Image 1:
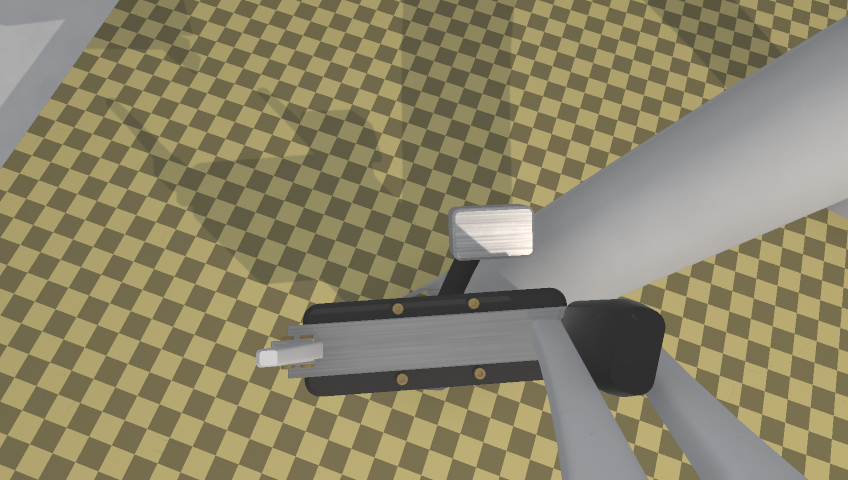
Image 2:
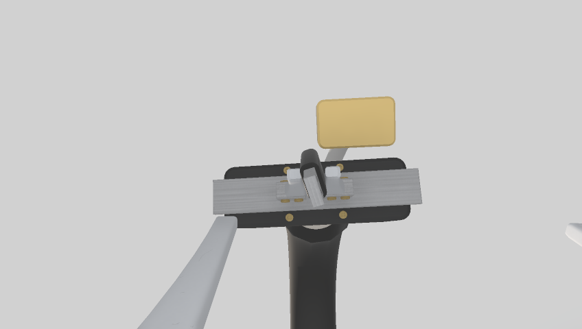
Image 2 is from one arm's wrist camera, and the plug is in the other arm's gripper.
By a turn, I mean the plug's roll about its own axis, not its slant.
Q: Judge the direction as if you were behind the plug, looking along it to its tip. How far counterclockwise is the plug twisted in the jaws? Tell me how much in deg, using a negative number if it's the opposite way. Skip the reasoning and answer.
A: -14

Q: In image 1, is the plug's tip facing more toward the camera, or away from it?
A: away

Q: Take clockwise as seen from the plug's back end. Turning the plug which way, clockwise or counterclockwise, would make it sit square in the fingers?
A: counterclockwise
